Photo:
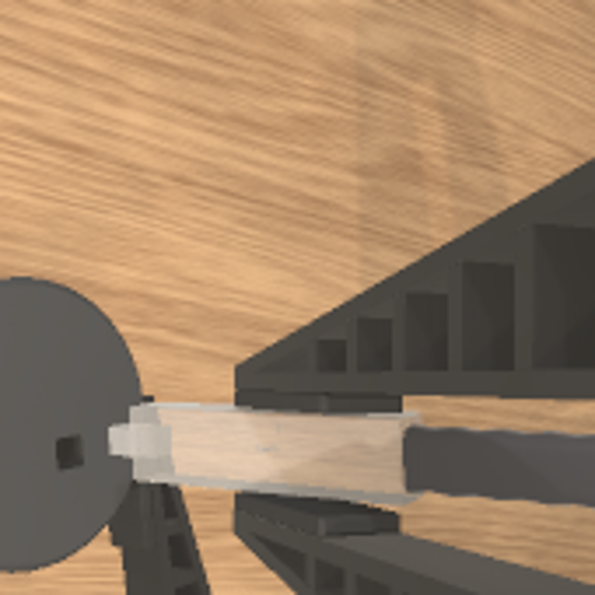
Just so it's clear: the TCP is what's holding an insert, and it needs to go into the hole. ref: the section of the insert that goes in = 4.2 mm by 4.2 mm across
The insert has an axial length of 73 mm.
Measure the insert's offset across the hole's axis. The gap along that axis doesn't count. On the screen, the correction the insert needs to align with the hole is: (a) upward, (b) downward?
(b) downward

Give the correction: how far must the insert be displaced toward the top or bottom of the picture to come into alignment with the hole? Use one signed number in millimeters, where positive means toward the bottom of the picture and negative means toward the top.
+2.8 mm

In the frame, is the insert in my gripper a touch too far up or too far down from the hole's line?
up

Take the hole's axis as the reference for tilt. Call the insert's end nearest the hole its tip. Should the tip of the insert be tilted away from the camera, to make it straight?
Yes

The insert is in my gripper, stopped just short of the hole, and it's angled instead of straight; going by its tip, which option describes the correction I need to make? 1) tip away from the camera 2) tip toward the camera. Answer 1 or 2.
1

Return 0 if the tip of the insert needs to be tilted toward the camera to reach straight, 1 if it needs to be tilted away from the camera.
1

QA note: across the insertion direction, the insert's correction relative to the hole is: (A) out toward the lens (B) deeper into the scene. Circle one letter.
A

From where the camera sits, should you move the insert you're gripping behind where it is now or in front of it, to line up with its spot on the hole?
In front
